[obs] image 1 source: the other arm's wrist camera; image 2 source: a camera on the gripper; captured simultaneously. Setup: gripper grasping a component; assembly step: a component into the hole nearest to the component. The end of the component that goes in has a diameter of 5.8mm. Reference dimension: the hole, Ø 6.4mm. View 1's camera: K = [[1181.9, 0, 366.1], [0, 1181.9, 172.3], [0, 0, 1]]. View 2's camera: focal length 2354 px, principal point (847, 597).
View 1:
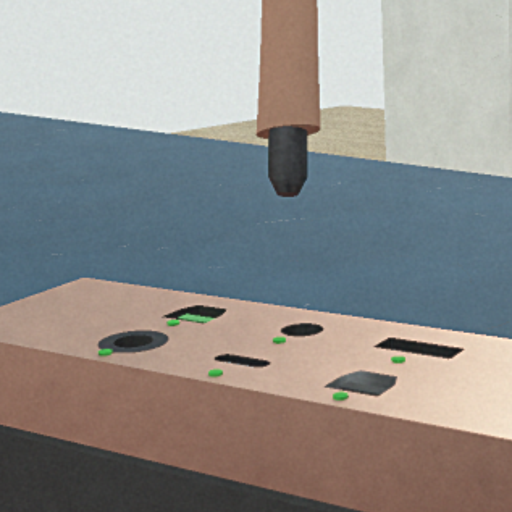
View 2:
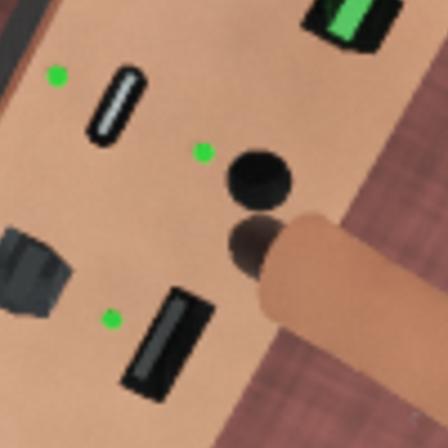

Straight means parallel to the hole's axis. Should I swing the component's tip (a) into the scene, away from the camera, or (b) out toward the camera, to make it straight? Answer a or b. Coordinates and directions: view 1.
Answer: a

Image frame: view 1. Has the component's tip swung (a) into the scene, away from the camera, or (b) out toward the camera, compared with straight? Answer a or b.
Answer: b

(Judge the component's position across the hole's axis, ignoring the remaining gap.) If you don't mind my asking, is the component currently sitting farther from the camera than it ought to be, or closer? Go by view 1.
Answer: closer

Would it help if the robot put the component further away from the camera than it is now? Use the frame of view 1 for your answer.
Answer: Yes

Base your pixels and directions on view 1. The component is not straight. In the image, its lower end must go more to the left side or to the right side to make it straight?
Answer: right

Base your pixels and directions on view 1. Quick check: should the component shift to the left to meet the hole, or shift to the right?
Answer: It should shift to the right.

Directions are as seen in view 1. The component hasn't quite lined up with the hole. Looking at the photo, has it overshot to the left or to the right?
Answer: It has overshot to the left.

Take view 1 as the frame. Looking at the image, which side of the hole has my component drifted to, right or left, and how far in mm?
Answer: Left, 1.2 mm
